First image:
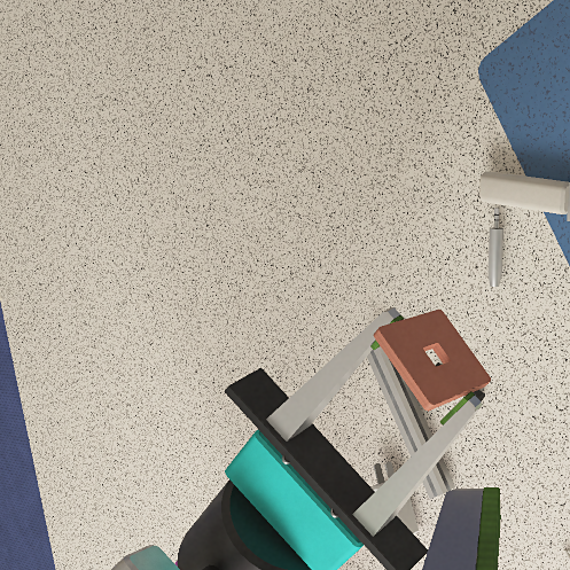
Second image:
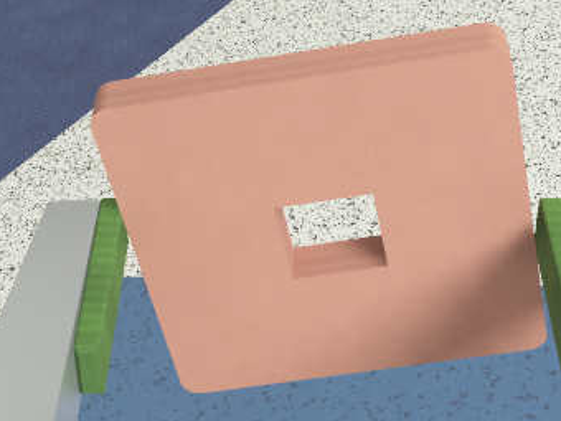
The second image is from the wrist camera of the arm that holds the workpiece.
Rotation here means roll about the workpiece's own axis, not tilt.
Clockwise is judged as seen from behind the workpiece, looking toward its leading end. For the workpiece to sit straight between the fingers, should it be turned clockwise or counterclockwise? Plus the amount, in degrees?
11 degrees clockwise

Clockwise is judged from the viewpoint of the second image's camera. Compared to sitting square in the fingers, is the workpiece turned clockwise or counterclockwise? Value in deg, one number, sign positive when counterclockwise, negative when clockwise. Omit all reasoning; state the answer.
+11
